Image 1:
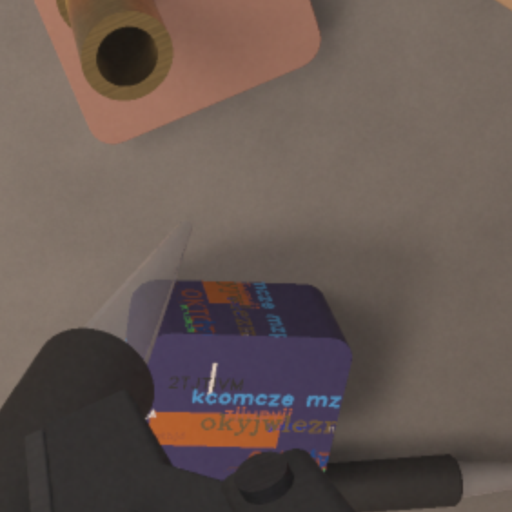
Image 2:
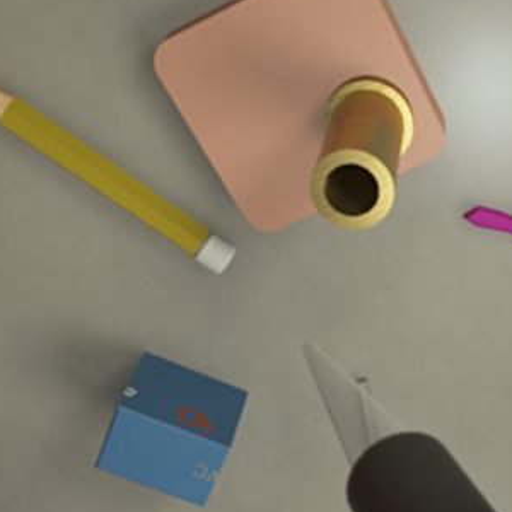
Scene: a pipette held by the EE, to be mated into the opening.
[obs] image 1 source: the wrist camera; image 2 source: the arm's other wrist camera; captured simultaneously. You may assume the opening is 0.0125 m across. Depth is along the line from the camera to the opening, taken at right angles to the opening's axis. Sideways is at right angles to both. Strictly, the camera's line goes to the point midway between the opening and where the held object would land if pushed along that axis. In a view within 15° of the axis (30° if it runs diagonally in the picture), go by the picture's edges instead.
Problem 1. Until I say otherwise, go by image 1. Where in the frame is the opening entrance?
(127, 56)
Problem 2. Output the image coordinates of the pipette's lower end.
(185, 226)
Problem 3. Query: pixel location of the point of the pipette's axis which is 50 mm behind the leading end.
(80, 404)
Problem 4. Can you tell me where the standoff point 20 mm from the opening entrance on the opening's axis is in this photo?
(139, 92)
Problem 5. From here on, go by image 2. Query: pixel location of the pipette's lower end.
(308, 347)
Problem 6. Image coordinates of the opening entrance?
(351, 190)
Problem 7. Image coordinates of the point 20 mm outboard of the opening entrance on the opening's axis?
(343, 225)
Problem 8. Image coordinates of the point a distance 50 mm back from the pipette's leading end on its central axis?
(413, 500)
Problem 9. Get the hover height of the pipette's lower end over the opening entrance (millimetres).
74.7 mm
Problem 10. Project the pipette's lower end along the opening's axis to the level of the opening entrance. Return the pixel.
(350, 186)
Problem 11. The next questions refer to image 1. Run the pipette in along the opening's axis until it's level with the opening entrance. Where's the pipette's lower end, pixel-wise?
(128, 61)
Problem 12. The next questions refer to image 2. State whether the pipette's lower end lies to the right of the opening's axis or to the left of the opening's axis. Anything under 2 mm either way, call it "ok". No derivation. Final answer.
ok
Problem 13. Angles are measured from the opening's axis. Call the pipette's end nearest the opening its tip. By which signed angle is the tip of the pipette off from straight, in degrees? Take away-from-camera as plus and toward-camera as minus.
+8.8°
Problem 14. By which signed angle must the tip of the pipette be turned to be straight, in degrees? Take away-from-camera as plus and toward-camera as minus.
-8.8°
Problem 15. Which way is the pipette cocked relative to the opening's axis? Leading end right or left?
Left
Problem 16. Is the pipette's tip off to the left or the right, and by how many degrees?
The left, 21.8°
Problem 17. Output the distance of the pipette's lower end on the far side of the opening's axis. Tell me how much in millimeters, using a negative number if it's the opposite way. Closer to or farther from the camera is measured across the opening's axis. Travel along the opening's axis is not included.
-0.8
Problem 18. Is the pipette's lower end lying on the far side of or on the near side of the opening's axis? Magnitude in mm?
Near side, 0.8 mm
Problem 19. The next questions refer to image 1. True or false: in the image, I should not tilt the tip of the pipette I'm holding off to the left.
False
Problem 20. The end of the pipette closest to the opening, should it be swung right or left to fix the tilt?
It should be swung left.
